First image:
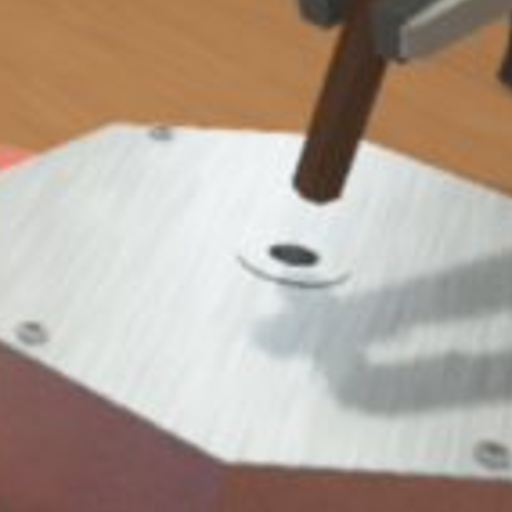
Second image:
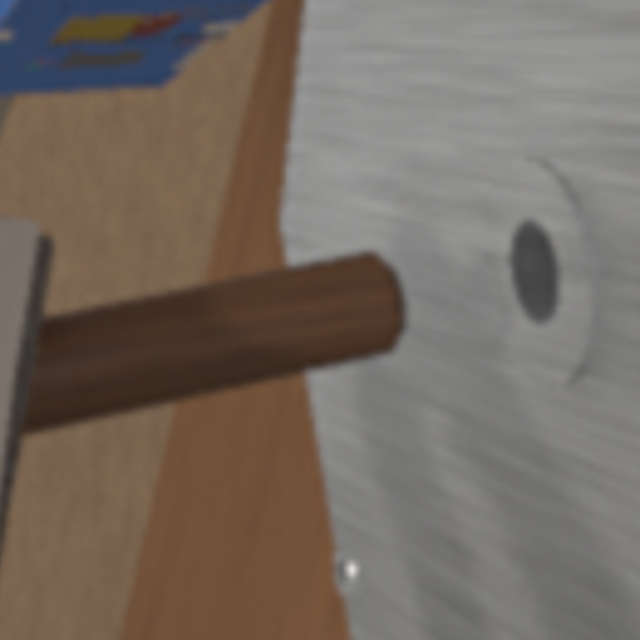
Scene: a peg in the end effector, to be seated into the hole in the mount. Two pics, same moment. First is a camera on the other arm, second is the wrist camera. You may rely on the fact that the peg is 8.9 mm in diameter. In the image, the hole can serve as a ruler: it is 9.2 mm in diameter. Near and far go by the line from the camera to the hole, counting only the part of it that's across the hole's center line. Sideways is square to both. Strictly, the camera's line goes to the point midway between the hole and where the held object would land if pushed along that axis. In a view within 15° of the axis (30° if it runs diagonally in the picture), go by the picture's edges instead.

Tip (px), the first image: [313, 195]
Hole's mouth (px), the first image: [293, 254]
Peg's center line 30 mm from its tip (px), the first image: [365, 44]
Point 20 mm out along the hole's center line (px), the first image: [314, 154]
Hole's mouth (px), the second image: [534, 271]
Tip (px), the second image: [394, 298]
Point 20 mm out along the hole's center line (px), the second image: [336, 292]
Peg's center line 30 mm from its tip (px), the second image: [70, 368]
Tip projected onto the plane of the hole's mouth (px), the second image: [523, 284]
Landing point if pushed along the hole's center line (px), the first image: [299, 262]
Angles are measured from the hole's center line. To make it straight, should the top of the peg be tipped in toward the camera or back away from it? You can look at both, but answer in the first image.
It should be tipped 5 degrees back away from the camera.
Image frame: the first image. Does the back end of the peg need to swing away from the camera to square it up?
Yes
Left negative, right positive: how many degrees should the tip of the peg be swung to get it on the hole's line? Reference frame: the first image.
6°
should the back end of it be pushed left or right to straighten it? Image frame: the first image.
left
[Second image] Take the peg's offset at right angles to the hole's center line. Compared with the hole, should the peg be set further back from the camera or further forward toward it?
Further forward
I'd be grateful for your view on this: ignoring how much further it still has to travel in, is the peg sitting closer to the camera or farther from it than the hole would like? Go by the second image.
farther
